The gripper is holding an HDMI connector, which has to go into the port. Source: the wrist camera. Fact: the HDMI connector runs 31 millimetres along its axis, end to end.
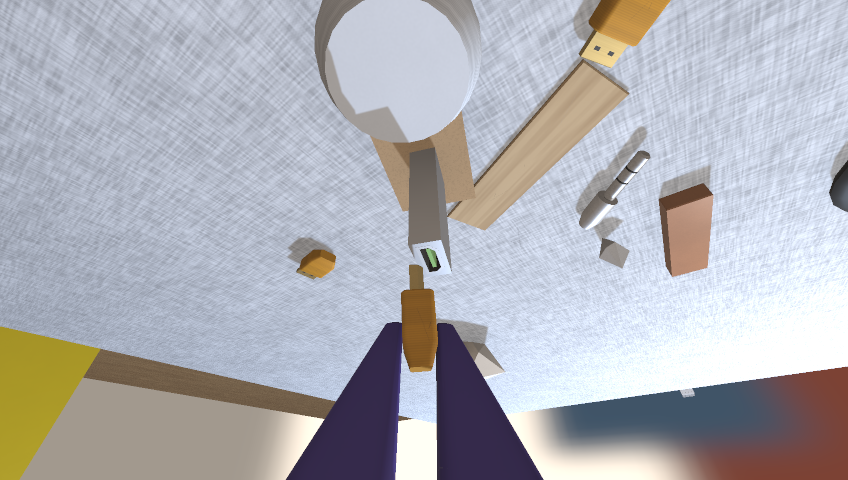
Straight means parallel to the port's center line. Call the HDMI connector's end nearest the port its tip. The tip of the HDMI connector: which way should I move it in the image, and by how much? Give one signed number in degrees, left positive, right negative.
-3°

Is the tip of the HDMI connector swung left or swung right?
It's swung left.

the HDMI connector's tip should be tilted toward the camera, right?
no

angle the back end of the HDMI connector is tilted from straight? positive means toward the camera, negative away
-10°

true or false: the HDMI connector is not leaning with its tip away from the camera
true

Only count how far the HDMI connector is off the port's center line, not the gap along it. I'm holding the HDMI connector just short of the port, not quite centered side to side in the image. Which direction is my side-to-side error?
Leftward.

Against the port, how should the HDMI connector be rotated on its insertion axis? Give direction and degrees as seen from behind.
Anticlockwise 15°

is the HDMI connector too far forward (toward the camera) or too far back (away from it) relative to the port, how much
too far back, 2 mm

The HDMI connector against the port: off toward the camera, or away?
away

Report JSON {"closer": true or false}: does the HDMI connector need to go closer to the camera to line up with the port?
{"closer": true}
